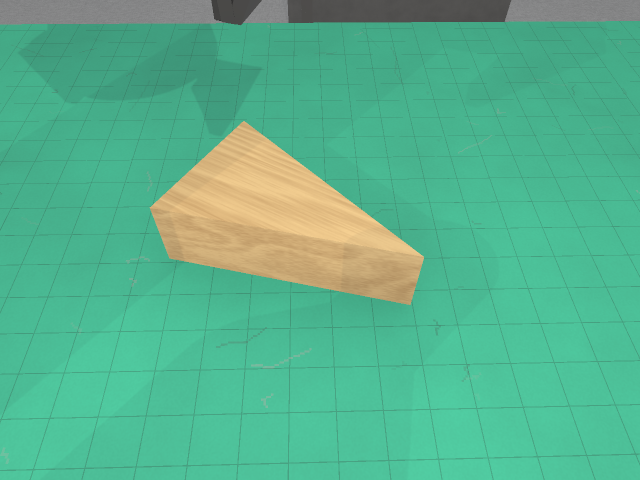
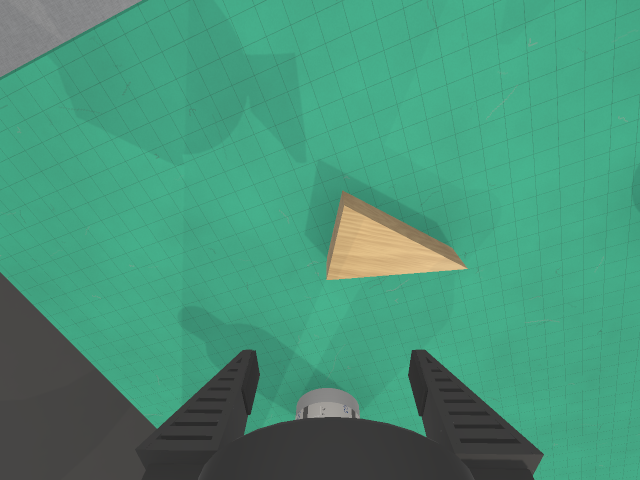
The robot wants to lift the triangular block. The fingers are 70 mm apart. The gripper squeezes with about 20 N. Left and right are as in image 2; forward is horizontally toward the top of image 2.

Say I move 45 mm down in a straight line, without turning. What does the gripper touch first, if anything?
Nothing
